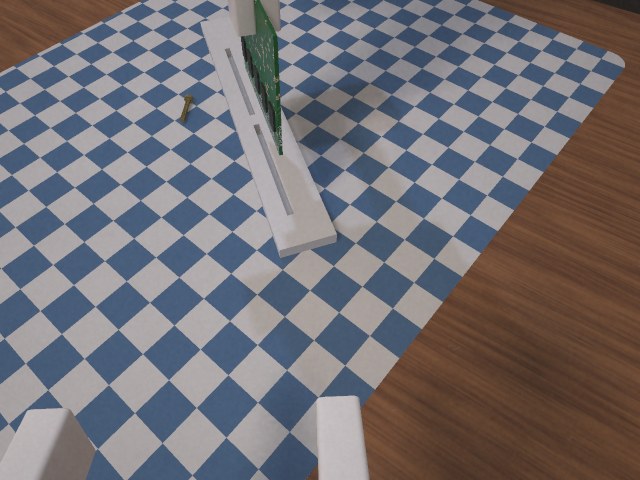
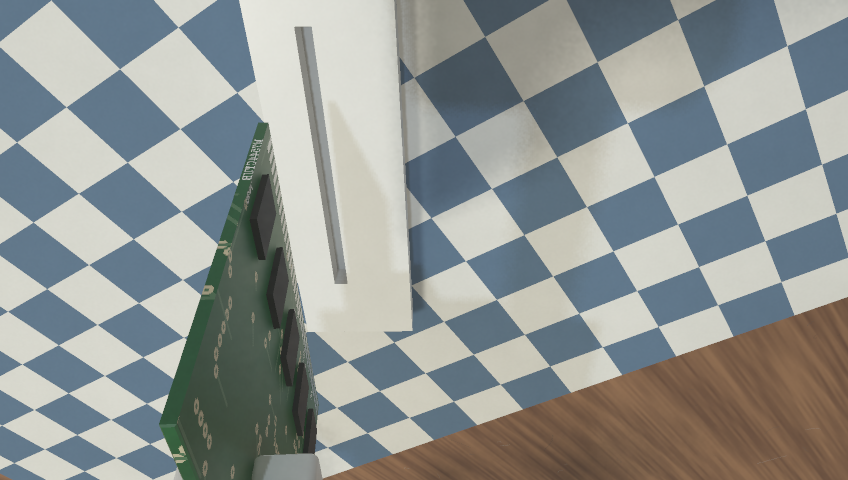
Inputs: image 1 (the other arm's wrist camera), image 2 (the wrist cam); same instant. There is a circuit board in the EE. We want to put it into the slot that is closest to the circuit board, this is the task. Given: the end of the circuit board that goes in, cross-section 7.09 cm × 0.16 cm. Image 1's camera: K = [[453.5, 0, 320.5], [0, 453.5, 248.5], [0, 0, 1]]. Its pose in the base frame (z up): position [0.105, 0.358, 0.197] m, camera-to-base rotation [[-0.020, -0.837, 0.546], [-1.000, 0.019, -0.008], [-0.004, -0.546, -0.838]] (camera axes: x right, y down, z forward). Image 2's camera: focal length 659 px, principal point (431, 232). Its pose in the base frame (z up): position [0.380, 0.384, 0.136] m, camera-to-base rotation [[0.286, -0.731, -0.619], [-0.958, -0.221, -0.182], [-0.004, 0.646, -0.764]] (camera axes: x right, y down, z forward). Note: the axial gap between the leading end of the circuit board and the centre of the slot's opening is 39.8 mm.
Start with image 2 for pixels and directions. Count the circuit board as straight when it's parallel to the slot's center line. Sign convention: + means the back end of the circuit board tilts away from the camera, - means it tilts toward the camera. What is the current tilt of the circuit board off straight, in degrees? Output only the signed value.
-3
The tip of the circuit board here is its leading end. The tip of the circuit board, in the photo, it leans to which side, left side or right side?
left
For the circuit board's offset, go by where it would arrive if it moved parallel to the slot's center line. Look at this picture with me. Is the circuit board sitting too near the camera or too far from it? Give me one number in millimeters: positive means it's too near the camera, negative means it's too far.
+1.6 mm
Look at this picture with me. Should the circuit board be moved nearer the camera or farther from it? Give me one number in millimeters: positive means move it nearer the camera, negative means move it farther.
-1.6 mm
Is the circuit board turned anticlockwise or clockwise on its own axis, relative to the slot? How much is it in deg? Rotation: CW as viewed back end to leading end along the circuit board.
Clockwise, 1°
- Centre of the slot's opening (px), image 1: (272, 166)
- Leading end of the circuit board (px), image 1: (262, 107)
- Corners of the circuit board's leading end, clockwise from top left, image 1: (245, 69), (248, 69), (282, 153), (278, 153)
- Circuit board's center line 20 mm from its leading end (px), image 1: (259, 71)
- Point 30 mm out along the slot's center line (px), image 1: (266, 125)
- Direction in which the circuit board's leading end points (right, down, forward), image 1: [-0.03, 0.58, 0.81]
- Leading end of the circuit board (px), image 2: (293, 287)
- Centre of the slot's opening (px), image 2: (324, 174)
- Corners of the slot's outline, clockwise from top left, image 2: (294, 26), (311, 26), (347, 283), (334, 283)
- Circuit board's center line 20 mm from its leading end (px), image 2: (279, 370)
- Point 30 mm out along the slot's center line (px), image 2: (306, 259)
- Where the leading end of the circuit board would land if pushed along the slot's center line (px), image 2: (321, 168)
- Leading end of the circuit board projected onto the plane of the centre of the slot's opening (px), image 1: (270, 164)
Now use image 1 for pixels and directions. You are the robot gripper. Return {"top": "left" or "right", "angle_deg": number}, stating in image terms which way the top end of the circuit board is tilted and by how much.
{"top": "right", "angle_deg": 3}
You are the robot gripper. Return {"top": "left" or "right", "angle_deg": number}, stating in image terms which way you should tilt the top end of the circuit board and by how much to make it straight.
{"top": "left", "angle_deg": 3}
